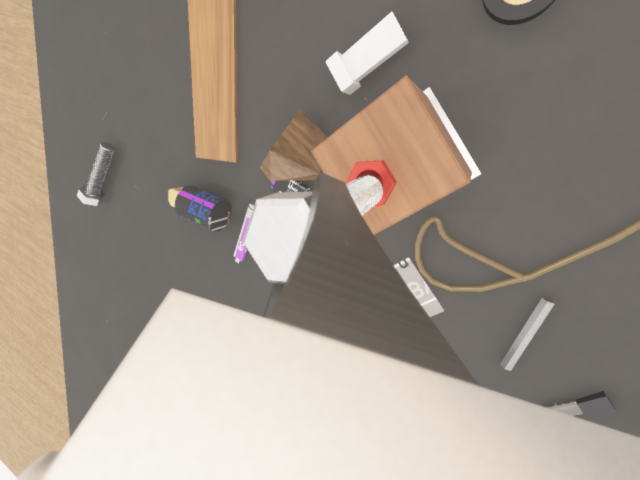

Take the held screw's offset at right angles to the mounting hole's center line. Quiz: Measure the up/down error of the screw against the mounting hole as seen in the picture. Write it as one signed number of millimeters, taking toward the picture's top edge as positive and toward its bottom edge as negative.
-3.1 mm
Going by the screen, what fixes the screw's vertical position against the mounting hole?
Bring it higher
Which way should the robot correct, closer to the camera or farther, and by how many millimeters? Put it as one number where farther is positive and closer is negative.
+3.2 mm
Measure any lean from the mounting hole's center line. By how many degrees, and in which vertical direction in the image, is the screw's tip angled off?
3° up
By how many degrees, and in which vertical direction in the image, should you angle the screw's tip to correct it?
3° down
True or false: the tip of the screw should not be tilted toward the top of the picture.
True
